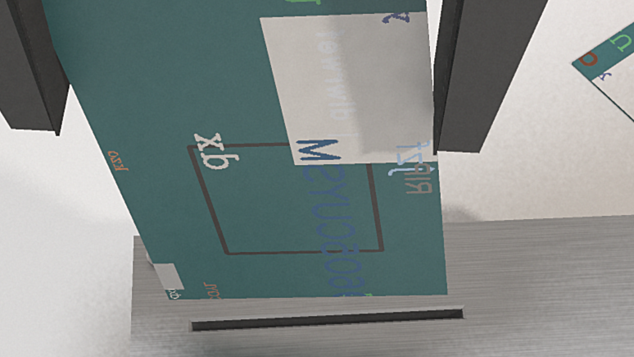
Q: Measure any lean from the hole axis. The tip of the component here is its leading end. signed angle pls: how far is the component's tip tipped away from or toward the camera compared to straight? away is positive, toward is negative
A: -2°
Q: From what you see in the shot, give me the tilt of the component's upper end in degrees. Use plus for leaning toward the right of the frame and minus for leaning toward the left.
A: -8°
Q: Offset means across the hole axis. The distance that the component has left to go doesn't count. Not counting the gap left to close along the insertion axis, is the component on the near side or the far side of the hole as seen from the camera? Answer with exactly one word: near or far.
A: near
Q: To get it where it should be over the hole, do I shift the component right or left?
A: right
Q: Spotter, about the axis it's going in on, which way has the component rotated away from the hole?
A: Clockwise
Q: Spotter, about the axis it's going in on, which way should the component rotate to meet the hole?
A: Counterclockwise
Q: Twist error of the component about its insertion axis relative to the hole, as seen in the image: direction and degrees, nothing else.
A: clockwise 6°
